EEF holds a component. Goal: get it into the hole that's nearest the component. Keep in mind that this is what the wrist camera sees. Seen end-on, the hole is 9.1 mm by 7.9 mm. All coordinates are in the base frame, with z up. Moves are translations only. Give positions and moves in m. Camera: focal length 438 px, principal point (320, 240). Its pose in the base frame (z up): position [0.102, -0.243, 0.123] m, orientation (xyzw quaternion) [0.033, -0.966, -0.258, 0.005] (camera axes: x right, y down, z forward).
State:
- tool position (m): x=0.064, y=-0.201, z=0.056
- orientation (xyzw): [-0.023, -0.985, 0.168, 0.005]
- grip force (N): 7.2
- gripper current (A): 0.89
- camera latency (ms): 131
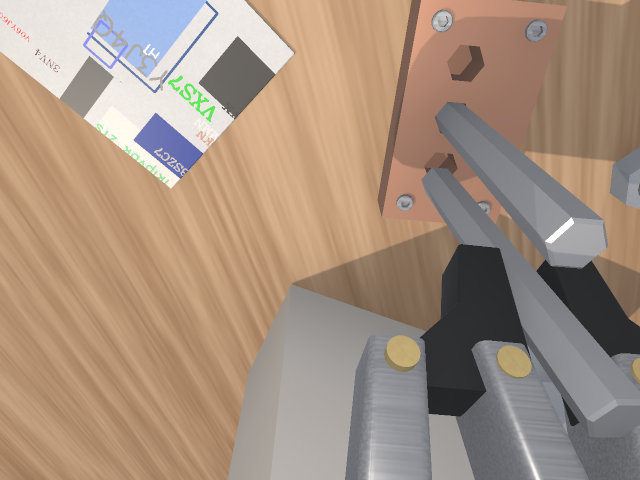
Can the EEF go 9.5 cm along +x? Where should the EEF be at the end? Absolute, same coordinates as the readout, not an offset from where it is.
x=0.159, y=-0.201, z=0.056
